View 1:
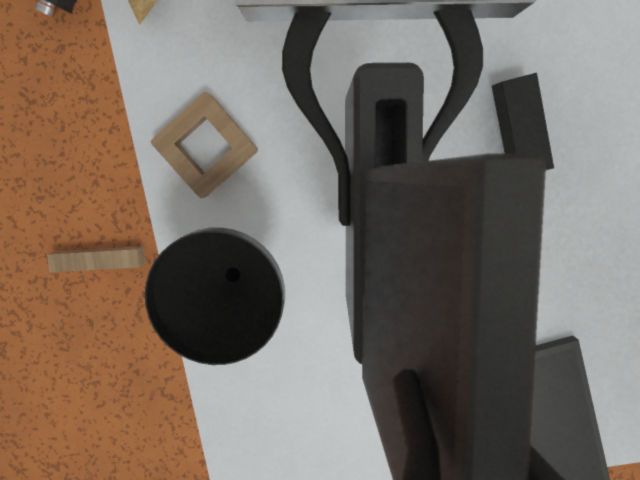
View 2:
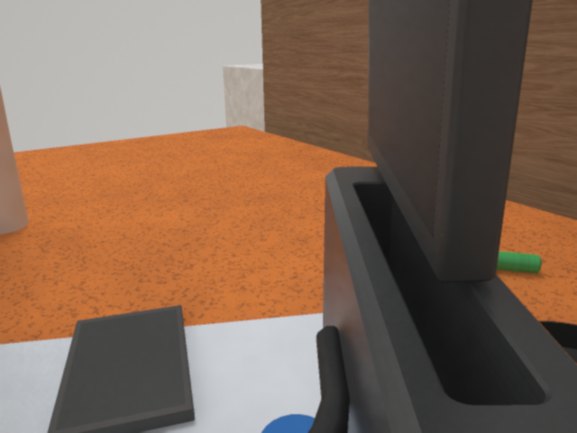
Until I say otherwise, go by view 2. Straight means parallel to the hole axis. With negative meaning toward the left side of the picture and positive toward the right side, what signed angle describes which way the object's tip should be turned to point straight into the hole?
-1.9°
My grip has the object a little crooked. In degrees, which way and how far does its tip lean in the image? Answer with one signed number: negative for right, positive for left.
-1.9°
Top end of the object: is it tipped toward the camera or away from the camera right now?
toward
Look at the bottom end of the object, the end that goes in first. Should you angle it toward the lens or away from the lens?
toward
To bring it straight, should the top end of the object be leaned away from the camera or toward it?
Lean it 3.2 degrees away from the camera.
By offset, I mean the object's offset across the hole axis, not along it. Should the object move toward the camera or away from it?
toward
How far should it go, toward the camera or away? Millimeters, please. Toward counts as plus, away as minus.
+20.2 mm
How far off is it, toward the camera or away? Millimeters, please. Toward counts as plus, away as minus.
-20.2 mm
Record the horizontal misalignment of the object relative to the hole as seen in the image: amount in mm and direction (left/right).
0.6 mm left
